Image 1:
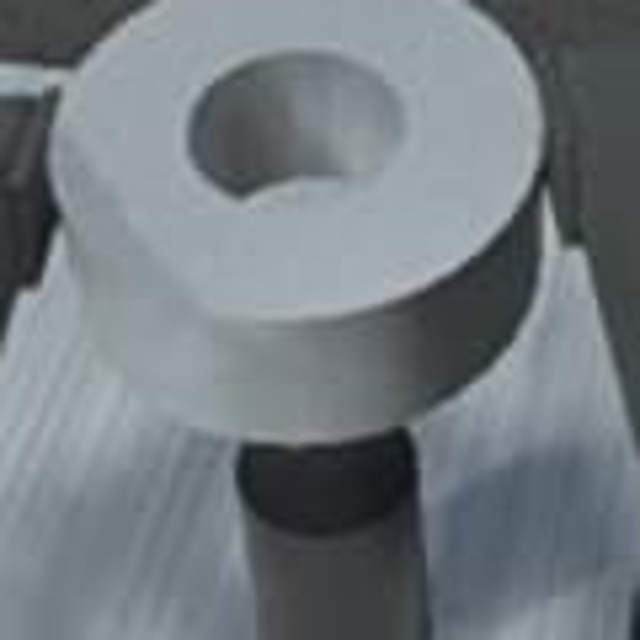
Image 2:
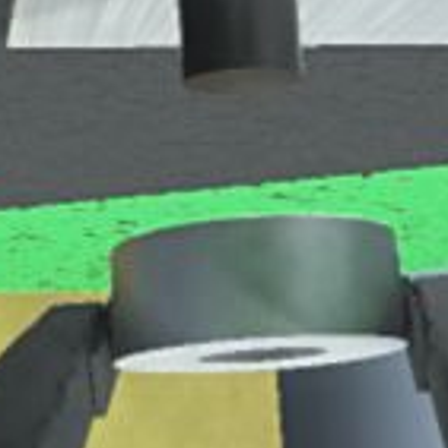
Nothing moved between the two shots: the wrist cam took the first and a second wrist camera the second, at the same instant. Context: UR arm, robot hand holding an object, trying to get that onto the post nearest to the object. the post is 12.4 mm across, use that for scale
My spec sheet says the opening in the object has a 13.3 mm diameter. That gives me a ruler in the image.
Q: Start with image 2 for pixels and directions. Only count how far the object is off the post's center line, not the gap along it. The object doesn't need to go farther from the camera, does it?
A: No, it doesn't.

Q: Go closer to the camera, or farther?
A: Closer.

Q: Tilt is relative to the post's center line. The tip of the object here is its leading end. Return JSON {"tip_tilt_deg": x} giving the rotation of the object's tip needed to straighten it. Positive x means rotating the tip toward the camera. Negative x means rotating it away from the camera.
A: {"tip_tilt_deg": 5}

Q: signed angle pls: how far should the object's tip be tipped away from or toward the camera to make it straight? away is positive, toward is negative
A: -5°

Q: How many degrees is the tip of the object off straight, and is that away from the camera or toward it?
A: 5°, away from the camera
